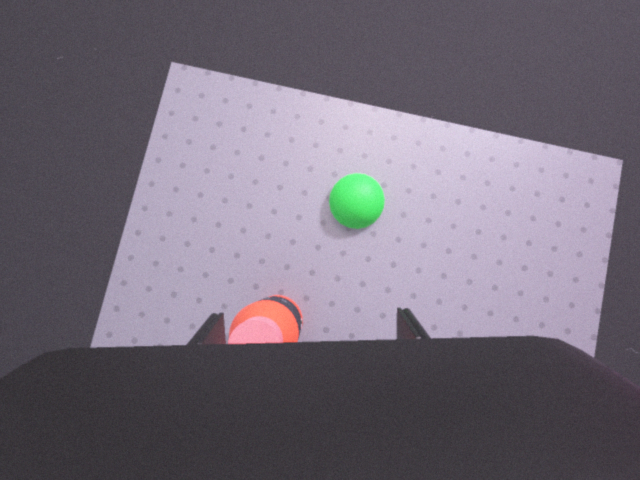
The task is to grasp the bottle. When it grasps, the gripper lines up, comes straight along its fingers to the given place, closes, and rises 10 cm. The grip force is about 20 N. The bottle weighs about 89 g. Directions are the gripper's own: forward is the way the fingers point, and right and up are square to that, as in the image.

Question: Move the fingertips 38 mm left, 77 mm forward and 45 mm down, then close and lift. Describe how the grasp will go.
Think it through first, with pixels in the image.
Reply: Open fingertips: (202, 349) and (313, 346)
Their height above the table: 54 mm
Way in: clear.
The fingers overlap it by 47 mm from their tips.
Width at the pads: 42 mm
Once gripped, the pads press on it about 5° from head-on.
Weight: about 89 g
Center of mass: (269, 329)
The pads can hold that.
Answer: It's held firmly, and lifts cleanly.
